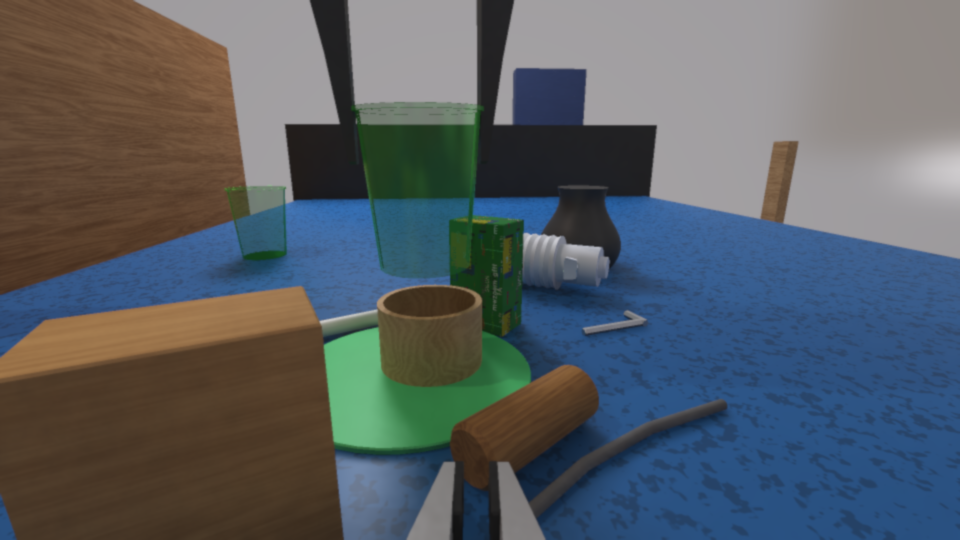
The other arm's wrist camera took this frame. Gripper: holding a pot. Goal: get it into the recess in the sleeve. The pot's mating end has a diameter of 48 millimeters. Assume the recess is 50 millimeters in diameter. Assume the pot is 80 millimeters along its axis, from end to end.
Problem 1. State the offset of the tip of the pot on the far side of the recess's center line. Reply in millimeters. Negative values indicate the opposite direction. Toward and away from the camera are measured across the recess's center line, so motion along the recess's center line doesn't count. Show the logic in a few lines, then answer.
Bottom at (425, 264), recess at (429, 300)
Gap along the axis ≈ 18.8 mm
Pushed straight in, it lands at (426, 297)
Its miss has a component of 2.7 px to the far side
Scale that way ≈ 0.59 px/mm
Offset = 2.7 / 0.59 = 4.6 mm
So: 4.6
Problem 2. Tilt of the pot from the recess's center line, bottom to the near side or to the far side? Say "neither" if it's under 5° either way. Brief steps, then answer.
If it were straight, the pot would be seen about 76° from end-on
It's seen about 74° from end-on
Its back end leans 76 - 74 = 2° to the near side, so its bottom points to the far side
So: neither
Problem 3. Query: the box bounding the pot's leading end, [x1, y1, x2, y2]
[380, 253, 469, 278]
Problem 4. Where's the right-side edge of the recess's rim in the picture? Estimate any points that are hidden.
(475, 298)
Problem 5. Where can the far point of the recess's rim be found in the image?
(429, 286)
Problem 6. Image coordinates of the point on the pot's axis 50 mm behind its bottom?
(421, 170)
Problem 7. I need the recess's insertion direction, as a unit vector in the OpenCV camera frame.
[0.00, 0.97, 0.26]
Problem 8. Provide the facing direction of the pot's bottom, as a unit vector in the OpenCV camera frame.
[0.01, 0.96, 0.30]
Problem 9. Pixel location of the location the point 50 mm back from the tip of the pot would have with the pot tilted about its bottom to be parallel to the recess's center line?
(422, 170)
